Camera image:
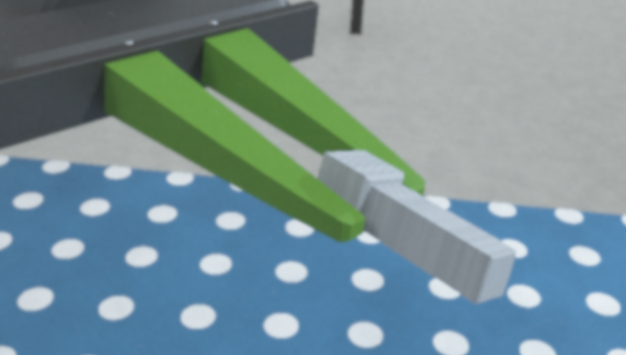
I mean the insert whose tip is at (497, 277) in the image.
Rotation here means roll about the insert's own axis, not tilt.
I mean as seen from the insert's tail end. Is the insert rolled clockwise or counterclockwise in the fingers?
Counterclockwise

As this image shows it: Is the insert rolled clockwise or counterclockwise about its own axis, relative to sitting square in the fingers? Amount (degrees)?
17 degrees clockwise

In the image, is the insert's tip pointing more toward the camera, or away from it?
Toward

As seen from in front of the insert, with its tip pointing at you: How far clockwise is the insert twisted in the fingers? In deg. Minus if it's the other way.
17
